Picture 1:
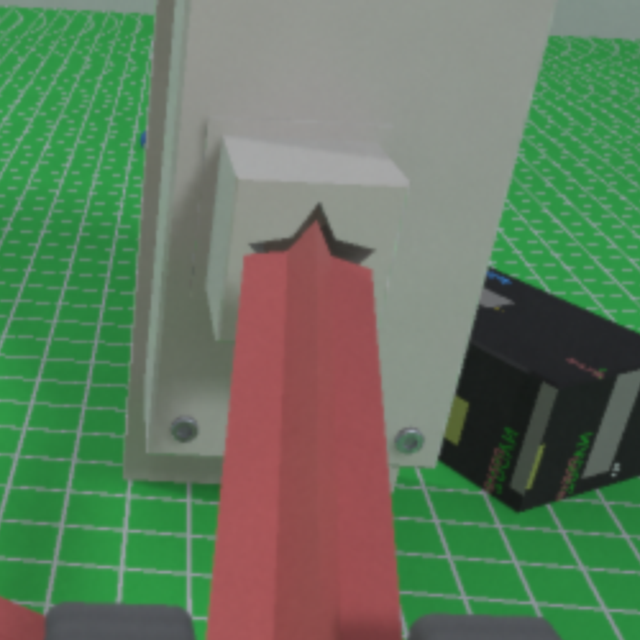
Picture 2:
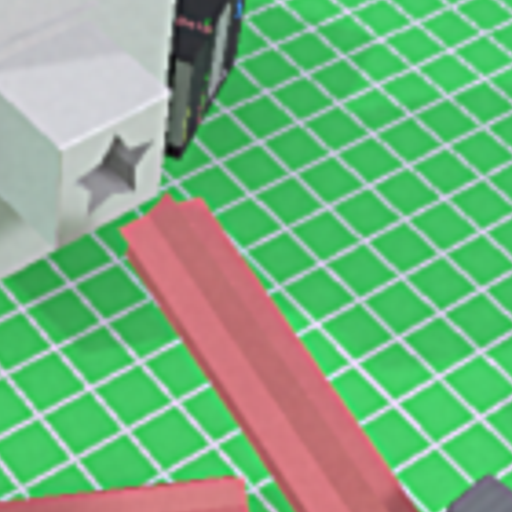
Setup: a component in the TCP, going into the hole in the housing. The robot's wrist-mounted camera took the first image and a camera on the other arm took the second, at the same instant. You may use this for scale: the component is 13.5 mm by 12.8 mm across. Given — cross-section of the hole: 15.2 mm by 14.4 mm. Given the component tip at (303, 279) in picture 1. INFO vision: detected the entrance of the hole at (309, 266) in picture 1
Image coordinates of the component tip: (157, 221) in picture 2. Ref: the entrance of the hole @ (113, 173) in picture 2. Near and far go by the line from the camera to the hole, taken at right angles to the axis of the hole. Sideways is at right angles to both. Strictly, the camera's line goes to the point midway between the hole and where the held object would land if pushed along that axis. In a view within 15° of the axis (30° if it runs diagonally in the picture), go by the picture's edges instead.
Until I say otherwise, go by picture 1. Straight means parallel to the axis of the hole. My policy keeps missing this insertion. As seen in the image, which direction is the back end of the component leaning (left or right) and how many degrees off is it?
Left, 11 degrees

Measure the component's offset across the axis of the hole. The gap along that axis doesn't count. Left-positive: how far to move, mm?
-1.1 mm

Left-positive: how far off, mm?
1.1 mm

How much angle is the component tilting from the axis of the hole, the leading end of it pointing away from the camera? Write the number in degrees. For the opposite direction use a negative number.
-5

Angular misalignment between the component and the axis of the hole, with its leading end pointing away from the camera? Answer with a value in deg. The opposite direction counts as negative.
-5

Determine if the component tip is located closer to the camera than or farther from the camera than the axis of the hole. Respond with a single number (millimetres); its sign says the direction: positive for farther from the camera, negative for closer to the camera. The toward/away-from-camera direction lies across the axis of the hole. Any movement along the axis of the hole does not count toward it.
-4.4

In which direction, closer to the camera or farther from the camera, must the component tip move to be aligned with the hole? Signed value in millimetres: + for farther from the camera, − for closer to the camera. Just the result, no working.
+4.4

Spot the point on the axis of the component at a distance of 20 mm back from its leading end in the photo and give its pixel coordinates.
(302, 390)

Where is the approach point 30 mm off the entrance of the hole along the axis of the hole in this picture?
(357, 377)

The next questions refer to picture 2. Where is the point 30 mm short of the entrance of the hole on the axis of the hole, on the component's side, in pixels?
(250, 301)

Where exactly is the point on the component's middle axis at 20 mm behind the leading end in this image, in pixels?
(233, 334)

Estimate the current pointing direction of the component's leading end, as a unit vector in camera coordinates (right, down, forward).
[-0.51, -0.80, 0.32]

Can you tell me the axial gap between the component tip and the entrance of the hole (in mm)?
13.4

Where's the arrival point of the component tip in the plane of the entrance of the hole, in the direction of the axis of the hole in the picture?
(97, 166)

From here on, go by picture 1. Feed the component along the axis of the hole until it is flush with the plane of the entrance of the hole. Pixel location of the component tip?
(287, 238)

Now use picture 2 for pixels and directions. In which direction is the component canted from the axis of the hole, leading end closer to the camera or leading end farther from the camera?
Closer

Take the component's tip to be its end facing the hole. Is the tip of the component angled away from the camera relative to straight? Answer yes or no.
no
